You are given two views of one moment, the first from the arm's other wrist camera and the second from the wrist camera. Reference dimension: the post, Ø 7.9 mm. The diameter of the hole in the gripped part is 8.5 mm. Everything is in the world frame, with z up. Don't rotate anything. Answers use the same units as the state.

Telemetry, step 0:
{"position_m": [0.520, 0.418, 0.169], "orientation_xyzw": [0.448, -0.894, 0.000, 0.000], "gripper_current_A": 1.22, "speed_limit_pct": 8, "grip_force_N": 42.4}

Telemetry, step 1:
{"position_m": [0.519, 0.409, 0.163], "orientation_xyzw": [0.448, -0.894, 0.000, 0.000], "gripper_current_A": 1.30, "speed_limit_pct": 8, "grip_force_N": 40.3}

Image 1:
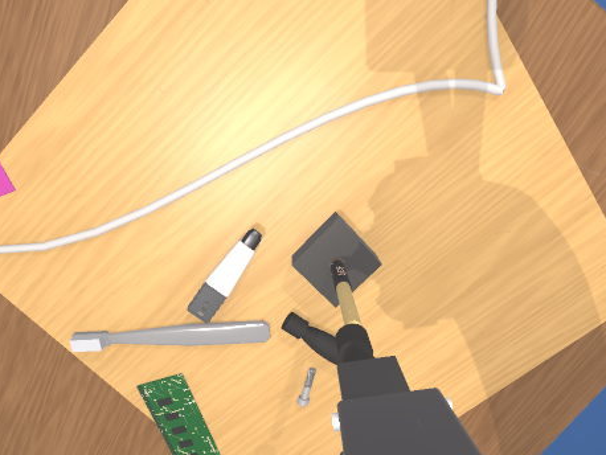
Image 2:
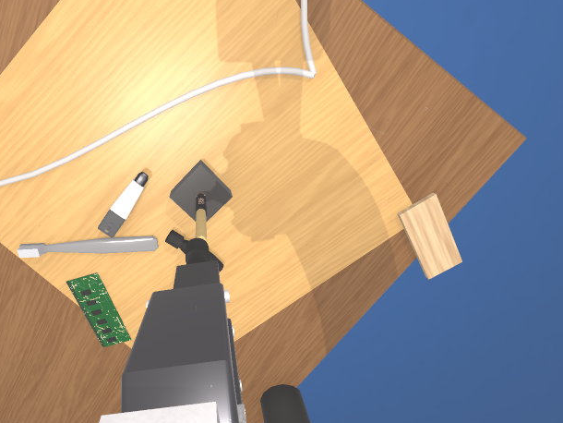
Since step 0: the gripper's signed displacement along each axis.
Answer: [-0.001, -0.009, -0.006]
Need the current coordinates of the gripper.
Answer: [0.519, 0.409, 0.163]
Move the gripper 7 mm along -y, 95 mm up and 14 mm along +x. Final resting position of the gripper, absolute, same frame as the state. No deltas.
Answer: [0.533, 0.402, 0.258]
